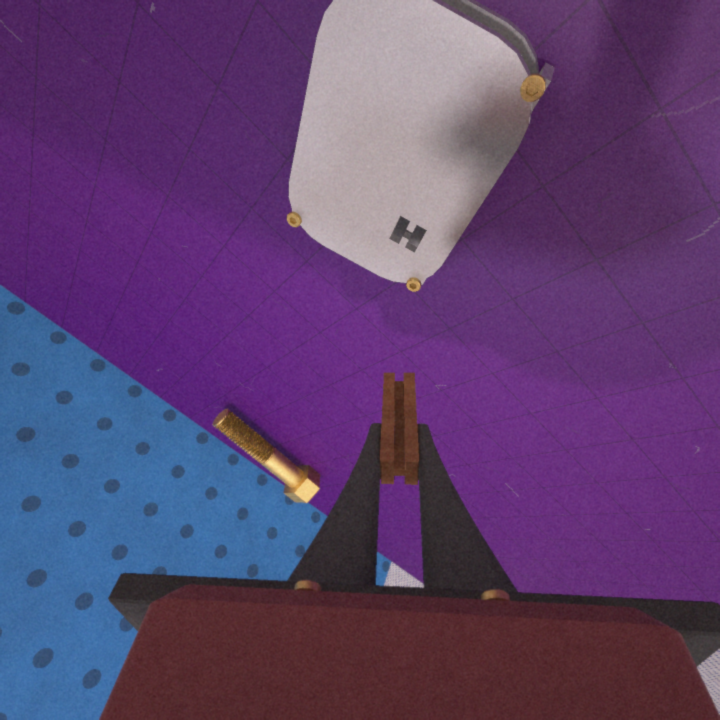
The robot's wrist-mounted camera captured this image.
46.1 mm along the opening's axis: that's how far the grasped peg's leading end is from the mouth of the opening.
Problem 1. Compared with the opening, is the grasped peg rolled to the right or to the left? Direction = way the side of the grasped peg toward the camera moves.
left

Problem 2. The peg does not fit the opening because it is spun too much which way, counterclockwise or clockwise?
counterclockwise

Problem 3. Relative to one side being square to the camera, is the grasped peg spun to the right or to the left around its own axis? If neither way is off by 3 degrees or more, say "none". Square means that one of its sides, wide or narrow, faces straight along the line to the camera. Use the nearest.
none

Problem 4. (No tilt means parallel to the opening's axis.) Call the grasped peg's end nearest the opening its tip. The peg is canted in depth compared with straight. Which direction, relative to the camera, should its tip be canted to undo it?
Toward the camera

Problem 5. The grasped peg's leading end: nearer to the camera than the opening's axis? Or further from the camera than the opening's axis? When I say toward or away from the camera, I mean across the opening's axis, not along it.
further

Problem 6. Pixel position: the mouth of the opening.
[407, 234]

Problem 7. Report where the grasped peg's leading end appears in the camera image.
[399, 383]

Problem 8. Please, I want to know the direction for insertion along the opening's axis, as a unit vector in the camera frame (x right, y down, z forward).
[0.37, -0.71, 0.60]

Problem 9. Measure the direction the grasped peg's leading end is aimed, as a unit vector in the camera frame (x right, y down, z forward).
[0.07, -0.60, 0.79]

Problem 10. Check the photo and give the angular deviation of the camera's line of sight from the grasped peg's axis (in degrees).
40

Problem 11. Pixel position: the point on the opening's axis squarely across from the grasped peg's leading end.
[363, 311]

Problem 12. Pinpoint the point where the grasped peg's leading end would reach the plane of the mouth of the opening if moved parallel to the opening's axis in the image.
[432, 303]
